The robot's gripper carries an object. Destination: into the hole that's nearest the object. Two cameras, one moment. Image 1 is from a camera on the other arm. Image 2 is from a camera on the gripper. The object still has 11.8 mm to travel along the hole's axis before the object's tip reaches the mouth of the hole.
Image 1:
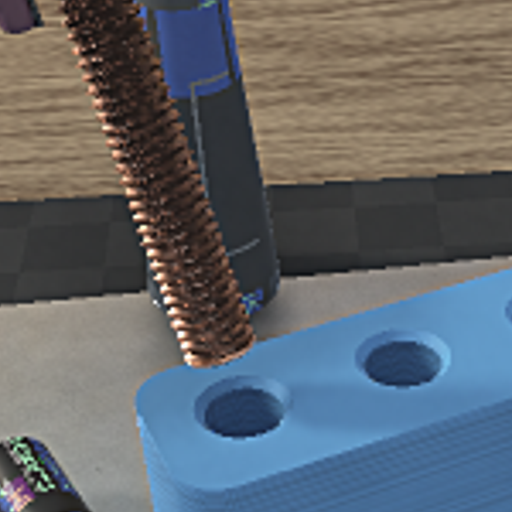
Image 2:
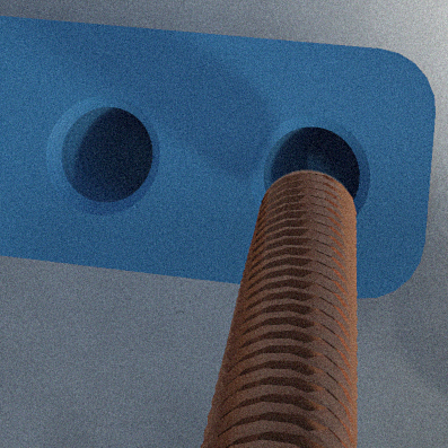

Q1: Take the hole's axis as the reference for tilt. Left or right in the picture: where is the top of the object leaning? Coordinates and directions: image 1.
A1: Left
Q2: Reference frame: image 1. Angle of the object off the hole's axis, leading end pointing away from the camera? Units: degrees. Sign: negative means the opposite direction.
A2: -17
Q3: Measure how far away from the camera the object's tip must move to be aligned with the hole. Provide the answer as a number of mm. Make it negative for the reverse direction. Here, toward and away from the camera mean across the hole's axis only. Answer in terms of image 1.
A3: -3.9
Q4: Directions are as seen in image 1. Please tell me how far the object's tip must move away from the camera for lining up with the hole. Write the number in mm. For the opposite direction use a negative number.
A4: -3.9
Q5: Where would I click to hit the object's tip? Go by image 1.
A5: (222, 352)
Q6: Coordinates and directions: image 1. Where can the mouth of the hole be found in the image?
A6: (243, 405)
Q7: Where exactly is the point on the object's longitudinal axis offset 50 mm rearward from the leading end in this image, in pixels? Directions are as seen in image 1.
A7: (140, 123)
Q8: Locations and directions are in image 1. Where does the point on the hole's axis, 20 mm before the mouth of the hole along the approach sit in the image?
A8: (234, 330)
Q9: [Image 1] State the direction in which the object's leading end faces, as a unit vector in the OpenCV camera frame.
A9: [0.28, 0.85, 0.45]
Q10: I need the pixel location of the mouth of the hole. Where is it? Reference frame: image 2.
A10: (309, 176)
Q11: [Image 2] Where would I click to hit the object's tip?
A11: (307, 212)
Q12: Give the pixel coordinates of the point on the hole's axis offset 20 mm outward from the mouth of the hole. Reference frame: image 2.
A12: (290, 187)
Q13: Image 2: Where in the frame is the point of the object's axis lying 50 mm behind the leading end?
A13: (282, 432)
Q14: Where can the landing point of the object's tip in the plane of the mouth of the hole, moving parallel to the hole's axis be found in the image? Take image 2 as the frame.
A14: (317, 204)
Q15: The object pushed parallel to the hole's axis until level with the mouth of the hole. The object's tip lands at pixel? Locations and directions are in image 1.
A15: (227, 396)
